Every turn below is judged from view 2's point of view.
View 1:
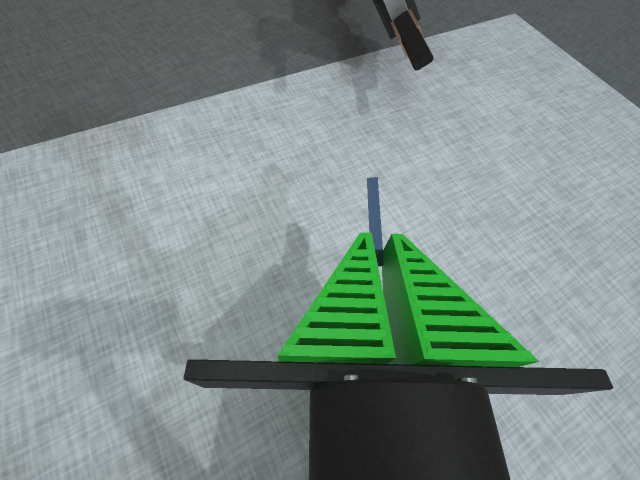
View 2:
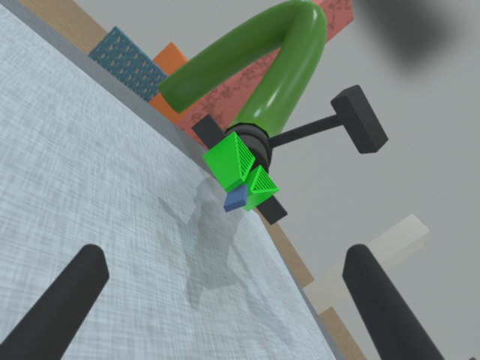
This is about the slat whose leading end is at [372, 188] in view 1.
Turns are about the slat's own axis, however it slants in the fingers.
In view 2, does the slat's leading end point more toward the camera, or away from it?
Toward

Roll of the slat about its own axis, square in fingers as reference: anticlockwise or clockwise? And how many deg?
15 deg clockwise
